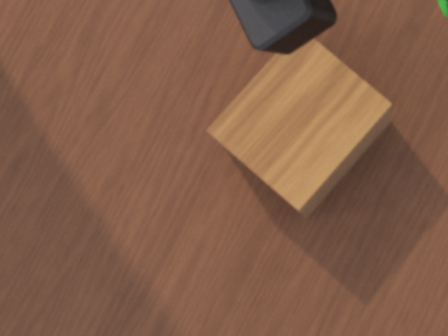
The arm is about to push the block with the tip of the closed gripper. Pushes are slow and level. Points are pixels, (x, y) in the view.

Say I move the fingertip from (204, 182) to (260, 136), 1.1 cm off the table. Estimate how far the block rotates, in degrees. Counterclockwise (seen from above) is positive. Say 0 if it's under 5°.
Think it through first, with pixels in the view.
In the view, it goes mostly right.
The center of mass is at (303, 125). Projected to the push's height, it's at (305, 129).
The push's line passes above the center of mass.
Pushing right, above the center of mass, turns it clockwise.
Answer: -19
